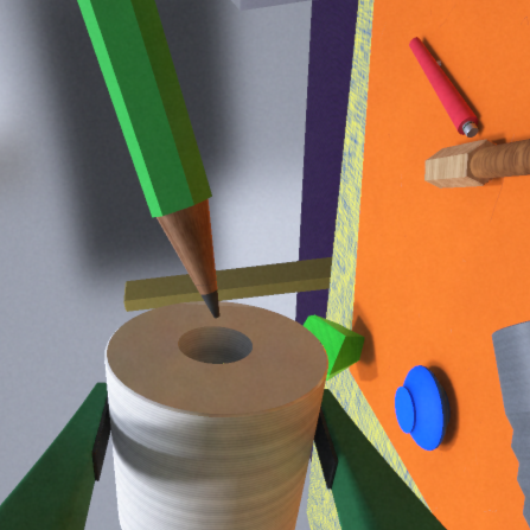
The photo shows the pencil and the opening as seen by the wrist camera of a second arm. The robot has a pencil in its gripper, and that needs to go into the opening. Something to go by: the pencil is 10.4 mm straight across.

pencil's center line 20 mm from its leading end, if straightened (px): (223,200)

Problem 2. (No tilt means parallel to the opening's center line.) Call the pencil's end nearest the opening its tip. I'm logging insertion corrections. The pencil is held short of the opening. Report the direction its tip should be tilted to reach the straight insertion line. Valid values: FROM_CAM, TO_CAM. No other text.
FROM_CAM

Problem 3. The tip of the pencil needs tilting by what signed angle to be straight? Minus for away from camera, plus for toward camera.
-9°
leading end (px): (217,317)
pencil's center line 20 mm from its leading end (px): (180,203)
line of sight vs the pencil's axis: 73 degrees

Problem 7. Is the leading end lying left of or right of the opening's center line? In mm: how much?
0.1 mm right

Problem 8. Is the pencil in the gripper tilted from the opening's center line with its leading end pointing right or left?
right

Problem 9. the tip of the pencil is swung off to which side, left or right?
right

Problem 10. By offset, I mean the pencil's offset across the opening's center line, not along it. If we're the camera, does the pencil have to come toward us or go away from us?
toward us

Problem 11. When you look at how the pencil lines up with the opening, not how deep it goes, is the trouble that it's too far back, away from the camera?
Yes
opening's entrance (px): (215,344)
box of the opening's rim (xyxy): [177, 326, 252, 363]
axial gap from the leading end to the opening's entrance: 3.6 mm
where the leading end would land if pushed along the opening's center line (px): (216,334)
